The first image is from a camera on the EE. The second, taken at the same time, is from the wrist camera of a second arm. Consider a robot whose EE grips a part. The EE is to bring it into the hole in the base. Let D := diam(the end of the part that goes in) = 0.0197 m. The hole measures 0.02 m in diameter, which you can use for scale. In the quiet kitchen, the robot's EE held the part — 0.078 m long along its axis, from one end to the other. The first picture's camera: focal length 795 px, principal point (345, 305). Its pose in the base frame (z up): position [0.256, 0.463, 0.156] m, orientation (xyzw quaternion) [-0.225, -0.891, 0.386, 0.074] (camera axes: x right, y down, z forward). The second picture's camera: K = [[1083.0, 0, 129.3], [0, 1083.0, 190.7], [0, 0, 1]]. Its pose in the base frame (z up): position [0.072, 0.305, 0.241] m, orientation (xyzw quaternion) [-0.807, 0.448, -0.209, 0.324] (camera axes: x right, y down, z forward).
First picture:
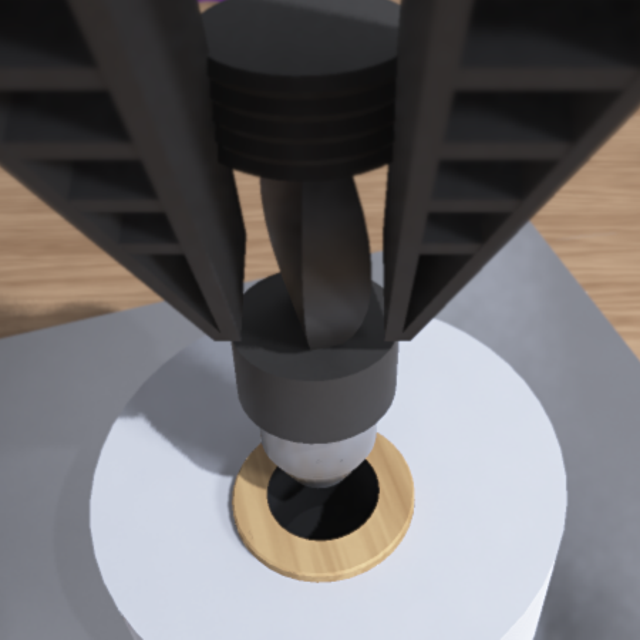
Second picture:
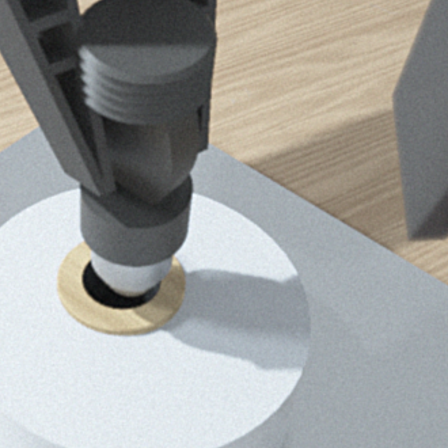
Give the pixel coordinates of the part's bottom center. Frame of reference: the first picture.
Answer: (319, 462)

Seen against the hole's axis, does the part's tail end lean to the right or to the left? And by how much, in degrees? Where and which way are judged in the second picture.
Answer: left, 0.4°

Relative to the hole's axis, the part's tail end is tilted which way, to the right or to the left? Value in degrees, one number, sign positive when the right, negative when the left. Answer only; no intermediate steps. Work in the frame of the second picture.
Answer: -0.4

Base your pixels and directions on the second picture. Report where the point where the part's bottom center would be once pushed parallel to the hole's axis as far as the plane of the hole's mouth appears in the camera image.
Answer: (130, 287)

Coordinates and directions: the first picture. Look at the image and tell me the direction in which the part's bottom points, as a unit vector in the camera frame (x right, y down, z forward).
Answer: [0.00, 0.75, 0.66]

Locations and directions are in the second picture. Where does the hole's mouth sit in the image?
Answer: (121, 278)

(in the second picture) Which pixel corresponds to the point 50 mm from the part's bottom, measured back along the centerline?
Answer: (139, 134)

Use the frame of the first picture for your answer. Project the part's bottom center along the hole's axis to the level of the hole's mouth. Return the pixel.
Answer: (320, 473)

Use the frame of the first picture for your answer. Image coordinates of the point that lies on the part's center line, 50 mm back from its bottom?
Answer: (311, 231)

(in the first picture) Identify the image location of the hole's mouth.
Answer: (323, 489)

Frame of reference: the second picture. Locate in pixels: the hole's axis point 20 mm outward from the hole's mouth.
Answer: (124, 223)

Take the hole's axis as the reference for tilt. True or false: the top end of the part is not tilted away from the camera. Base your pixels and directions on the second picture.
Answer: True

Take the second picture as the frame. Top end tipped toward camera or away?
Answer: toward

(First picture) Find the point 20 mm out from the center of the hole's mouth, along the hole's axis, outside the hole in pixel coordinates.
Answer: (315, 419)

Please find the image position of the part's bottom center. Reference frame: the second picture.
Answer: (130, 277)

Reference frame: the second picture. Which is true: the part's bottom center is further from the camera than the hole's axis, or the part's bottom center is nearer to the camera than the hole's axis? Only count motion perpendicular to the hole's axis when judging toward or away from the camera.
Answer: nearer

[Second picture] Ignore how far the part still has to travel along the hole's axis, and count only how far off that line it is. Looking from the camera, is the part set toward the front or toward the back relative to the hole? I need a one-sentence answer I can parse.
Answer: It is set toward the front.
